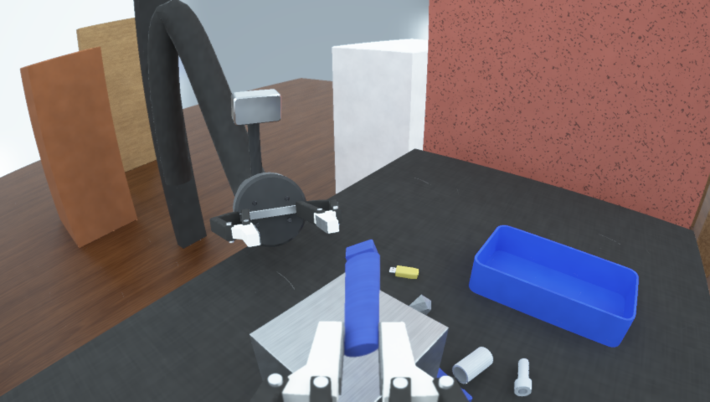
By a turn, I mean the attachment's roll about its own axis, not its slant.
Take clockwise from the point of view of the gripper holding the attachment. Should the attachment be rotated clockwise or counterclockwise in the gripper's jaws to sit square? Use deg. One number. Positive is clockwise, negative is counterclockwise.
22
